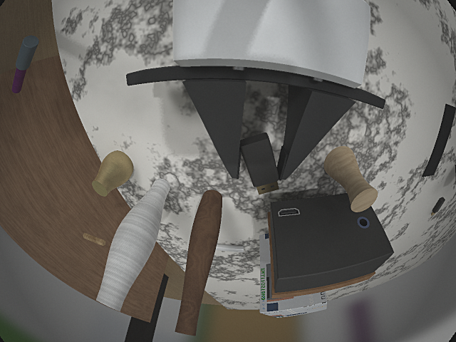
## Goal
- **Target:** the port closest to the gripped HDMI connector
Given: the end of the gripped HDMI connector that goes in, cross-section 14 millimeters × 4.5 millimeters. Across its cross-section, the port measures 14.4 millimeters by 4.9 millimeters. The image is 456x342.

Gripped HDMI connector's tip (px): (268, 190)
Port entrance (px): (288, 212)
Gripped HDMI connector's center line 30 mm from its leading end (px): (257, 152)
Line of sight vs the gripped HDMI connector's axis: 48 degrees
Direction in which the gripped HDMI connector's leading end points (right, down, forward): [0.35, 0.78, 0.52]
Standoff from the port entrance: 19.0 mm
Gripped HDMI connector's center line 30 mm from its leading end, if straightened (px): (266, 151)
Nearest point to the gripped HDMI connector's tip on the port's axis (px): (290, 193)
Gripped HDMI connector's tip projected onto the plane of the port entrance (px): (269, 208)

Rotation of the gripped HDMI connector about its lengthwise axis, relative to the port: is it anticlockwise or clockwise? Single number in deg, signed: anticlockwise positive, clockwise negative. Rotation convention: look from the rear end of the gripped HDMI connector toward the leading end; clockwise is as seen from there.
5

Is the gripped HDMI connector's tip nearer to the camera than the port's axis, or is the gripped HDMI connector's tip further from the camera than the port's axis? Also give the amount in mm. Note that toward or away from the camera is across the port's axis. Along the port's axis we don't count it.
Further, 2.8 mm

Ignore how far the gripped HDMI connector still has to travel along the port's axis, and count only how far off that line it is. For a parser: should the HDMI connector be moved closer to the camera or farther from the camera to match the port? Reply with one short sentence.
It should be moved closer to the camera.

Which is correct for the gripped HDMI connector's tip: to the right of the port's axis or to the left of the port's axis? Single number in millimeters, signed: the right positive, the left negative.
-14.9

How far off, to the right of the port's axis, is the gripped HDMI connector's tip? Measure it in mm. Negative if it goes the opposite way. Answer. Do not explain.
-14.9
